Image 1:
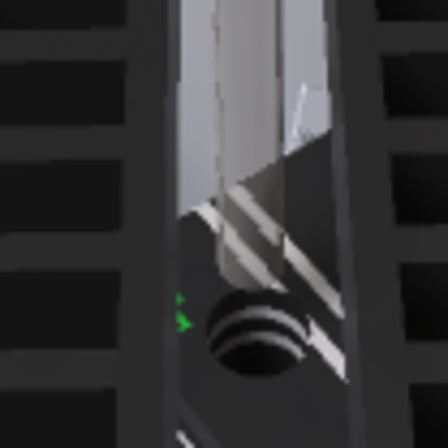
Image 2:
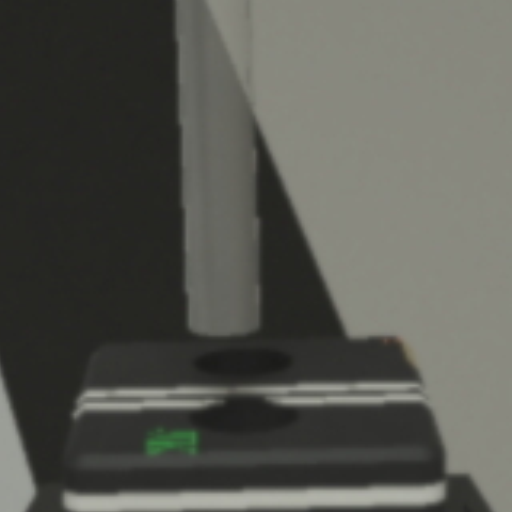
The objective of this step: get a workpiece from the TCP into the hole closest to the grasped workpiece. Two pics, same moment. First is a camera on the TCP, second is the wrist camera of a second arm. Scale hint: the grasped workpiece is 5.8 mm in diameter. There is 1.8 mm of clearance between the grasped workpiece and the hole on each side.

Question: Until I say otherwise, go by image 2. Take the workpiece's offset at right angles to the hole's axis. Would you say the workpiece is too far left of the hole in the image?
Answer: Yes
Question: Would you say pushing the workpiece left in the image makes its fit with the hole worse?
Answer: Yes
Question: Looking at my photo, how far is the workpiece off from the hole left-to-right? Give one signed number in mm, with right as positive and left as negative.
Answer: -1.4 mm
